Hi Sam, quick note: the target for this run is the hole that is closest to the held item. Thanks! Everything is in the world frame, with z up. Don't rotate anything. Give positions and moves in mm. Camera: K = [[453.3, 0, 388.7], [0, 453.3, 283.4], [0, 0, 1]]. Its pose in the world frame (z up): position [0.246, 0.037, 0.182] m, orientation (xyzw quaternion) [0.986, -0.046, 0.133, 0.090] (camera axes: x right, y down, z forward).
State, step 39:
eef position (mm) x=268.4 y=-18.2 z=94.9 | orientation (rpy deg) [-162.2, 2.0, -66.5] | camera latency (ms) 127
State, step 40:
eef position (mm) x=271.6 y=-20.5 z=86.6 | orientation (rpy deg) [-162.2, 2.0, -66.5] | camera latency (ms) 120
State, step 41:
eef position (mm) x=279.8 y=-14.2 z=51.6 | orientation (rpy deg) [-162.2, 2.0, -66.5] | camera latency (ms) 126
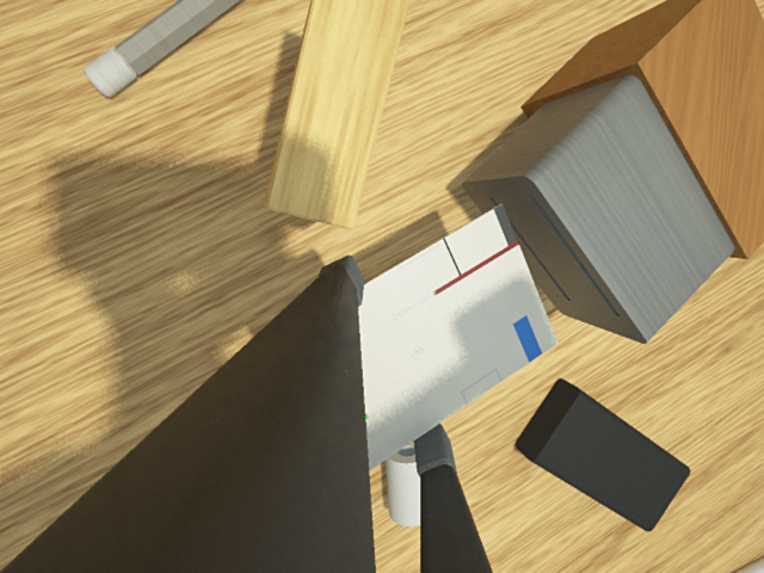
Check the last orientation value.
[-162.2, 2.0, -66.5]
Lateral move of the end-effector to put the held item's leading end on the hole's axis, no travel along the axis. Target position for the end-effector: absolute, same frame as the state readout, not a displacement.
x=283.2 y=-18.6 z=54.7
